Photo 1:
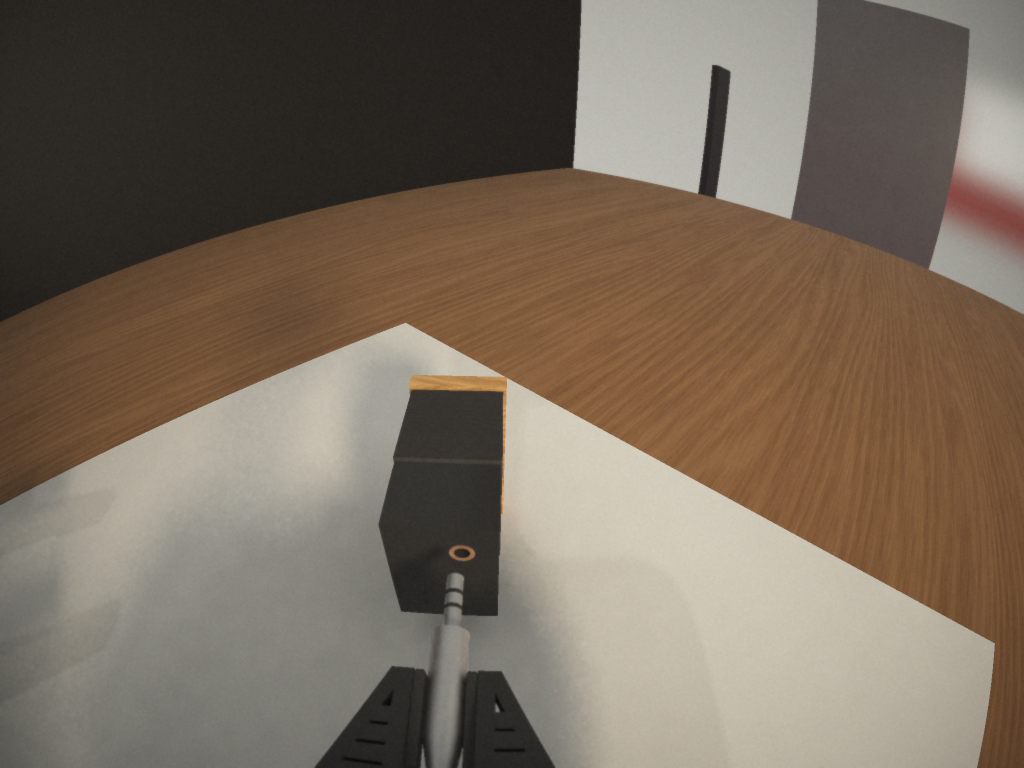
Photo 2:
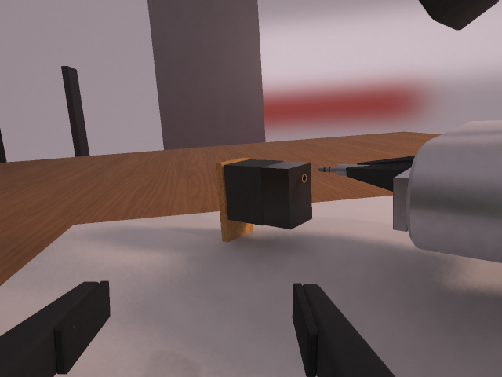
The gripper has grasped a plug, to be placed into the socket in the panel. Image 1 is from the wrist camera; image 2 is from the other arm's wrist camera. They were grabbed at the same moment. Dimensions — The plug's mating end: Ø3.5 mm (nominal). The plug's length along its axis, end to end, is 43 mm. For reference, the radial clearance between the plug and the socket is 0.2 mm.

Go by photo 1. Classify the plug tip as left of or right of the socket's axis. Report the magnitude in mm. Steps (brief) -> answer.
Leading end at [455, 575], socket at [462, 553]
Gap along the axis ≈ 11.2 mm
Pushed straight in, it lands at [459, 535]
Its miss has a component of 4.3 px left
Scale that way ≈ 4.35 px/mm
Offset = 4.3 / 4.35 = 1.0 mm
Answer: 1.0 mm left
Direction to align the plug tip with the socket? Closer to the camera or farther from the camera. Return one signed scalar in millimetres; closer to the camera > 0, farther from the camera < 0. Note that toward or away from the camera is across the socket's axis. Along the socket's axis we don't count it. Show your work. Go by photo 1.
Photo 1: leading end at [455, 575], socket at [462, 553]
Photo 2: leading end at [318, 168], socket at [304, 178]
Let g be the gap along the axis, d the offset away from photo 1's camera, and s the offset to the right in photo 1
s ≈ -1.0 mm
In photo 1 it looks 5.0 mm out along the axis: 0.8 g + 0.6 d = 5.0
In photo 2 it looks -6.6 mm across the axis (down is positive): 0.99 d - 0.12 s = -6.6
Solving: g = 11.3 mm, d = -6.8 mm
Answer: -6.8
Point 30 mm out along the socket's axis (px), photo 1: [453, 669]
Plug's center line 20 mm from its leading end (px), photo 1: [448, 661]
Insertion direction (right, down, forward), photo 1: [0.00, -0.54, 0.84]
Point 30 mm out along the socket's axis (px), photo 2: [346, 181]
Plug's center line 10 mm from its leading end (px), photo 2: [333, 169]
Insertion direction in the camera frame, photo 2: [-0.78, -0.08, 0.63]
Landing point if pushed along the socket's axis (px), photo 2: [303, 168]
